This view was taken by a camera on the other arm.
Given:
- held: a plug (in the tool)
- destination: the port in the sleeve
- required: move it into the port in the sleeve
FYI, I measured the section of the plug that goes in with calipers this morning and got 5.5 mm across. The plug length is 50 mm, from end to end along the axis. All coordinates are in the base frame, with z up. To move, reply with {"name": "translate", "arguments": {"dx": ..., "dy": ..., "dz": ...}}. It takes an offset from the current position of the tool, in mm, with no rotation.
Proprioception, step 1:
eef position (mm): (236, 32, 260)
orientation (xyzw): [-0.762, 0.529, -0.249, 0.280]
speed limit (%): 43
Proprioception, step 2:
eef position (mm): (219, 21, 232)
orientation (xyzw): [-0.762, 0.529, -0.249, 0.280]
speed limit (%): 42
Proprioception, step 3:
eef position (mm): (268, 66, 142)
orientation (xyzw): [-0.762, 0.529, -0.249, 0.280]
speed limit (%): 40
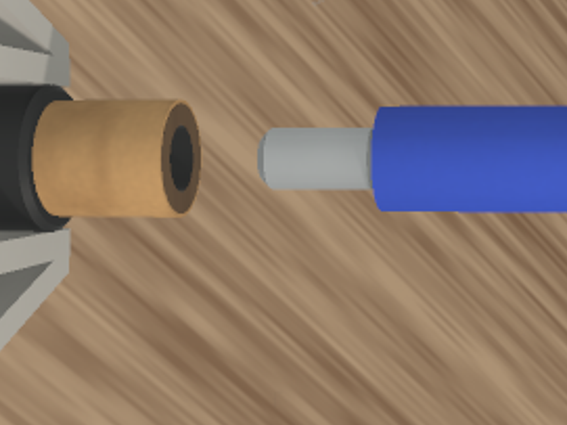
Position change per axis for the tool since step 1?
(32, 34, -118)

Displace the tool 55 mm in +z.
{"name": "translate", "arguments": {"dx": 0, "dy": 0, "dz": 55}}
